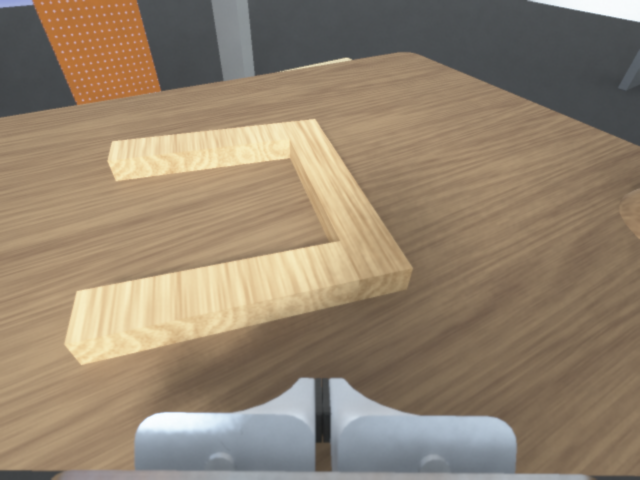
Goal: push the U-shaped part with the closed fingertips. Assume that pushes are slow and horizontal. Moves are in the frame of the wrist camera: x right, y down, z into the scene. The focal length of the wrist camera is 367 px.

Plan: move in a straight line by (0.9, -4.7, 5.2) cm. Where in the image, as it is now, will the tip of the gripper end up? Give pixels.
(341, 232)

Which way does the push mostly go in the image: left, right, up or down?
up

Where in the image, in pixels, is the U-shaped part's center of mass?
(262, 198)

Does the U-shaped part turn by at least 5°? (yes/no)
yes

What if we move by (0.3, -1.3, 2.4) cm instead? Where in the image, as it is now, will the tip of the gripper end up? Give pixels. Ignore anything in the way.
(328, 326)
